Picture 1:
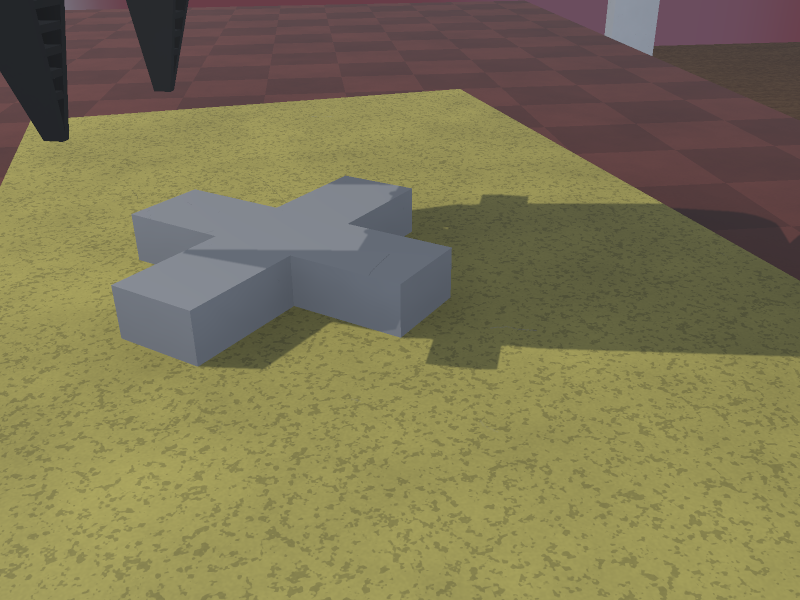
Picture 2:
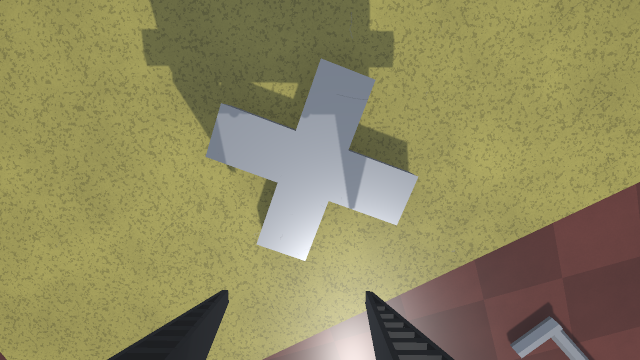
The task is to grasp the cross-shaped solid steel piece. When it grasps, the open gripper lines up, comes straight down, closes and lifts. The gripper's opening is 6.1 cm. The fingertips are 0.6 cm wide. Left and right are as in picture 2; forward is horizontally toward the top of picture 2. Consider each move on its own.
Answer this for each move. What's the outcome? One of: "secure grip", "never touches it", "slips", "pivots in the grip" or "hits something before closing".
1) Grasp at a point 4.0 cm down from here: slips
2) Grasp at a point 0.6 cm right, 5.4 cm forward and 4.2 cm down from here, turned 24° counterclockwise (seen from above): secure grip
